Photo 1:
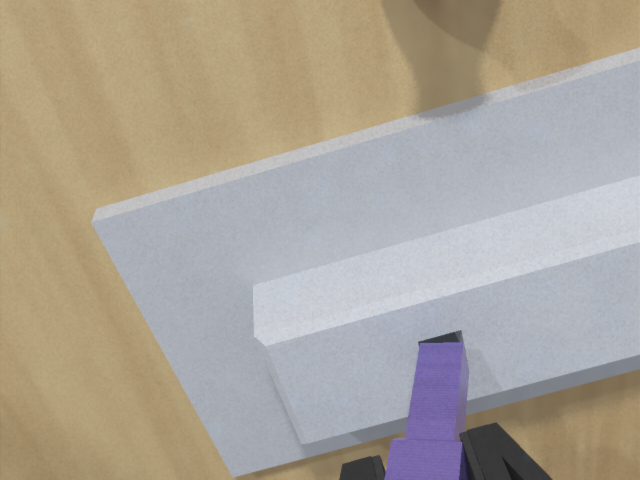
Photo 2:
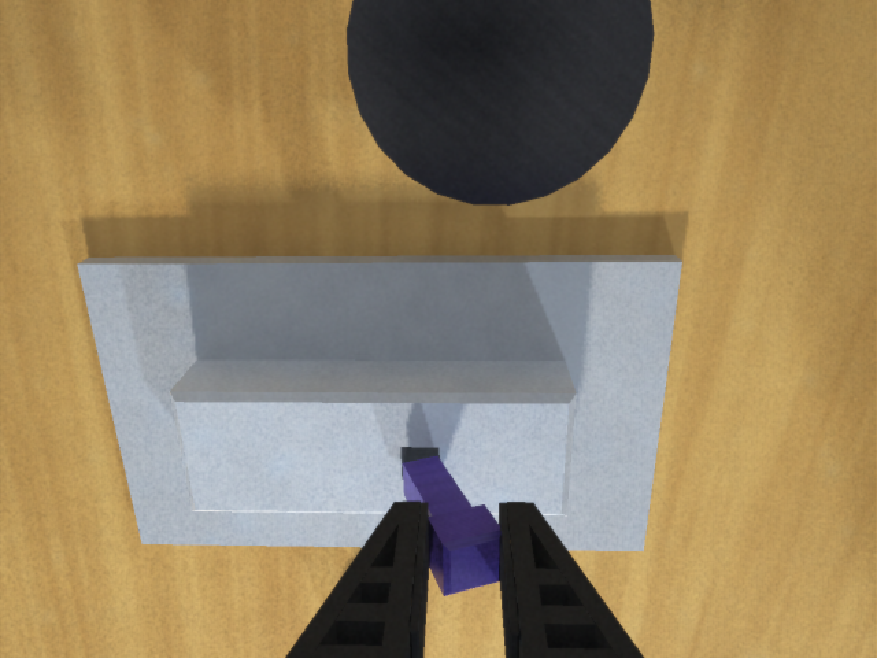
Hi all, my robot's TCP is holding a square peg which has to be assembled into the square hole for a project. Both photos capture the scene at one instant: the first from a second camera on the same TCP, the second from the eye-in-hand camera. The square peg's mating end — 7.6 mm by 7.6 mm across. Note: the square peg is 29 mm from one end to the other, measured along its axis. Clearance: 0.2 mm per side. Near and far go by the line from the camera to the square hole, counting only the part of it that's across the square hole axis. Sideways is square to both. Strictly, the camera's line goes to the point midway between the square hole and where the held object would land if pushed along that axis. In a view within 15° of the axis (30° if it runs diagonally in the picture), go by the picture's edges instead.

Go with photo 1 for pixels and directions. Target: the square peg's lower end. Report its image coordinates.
(444, 357)

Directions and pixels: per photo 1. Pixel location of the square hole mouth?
(443, 351)

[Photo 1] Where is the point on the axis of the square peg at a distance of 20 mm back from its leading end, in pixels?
(432, 455)

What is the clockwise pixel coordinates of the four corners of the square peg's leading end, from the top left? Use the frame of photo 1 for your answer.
(419, 343), (463, 342), (469, 371), (427, 371)

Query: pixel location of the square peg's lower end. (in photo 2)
(420, 475)

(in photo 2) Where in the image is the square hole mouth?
(420, 463)

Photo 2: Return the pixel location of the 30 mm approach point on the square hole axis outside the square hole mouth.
(410, 566)

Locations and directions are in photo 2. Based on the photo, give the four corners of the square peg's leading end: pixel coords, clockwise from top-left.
(402, 463), (437, 455), (438, 487), (404, 495)

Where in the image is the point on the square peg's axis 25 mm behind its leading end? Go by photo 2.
(465, 550)

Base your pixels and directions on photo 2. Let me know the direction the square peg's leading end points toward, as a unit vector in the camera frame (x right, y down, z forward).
[-0.32, -0.31, 0.89]

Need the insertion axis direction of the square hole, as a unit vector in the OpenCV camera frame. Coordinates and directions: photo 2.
[0.04, -0.38, 0.92]

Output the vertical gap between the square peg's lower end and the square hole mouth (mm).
3 mm

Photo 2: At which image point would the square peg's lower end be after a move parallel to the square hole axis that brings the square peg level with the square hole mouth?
(421, 468)

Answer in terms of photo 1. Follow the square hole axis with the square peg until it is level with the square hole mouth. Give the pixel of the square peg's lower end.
(441, 347)

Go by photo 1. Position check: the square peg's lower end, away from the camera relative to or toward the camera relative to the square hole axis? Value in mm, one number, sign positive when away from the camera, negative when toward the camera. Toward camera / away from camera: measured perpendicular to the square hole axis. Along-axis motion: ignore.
-1

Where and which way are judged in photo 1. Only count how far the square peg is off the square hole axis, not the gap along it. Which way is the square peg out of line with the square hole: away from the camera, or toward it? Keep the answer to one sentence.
It is out of line toward the camera.

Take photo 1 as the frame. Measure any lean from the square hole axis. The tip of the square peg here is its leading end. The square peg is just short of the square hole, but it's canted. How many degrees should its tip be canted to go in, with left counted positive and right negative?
+21°

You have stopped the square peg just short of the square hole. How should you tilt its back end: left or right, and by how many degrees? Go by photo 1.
Right, 21°

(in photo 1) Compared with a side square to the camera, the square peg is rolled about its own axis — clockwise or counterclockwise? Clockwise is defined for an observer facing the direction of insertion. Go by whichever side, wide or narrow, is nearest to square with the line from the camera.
counterclockwise
